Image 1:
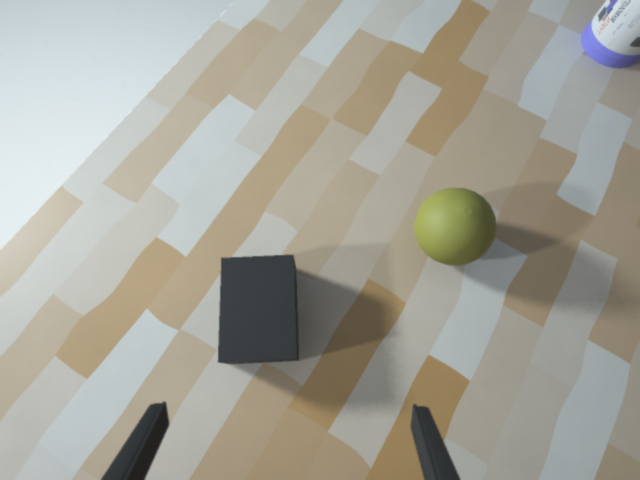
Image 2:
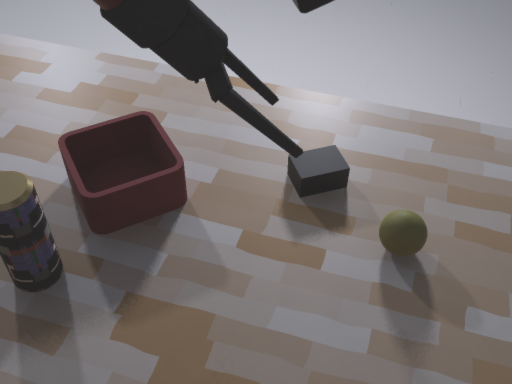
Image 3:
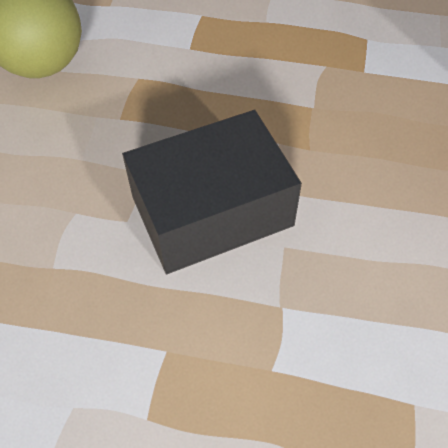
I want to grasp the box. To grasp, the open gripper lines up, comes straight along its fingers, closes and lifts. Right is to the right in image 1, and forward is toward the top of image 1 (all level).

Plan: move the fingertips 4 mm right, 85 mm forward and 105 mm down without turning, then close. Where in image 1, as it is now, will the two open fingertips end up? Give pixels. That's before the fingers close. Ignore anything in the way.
(244, 265) and (373, 266)

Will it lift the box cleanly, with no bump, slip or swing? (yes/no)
no

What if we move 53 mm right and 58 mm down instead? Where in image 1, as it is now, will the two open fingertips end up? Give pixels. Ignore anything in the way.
(315, 403) and (491, 405)

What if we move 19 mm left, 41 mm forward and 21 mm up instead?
(106, 287) and (360, 290)
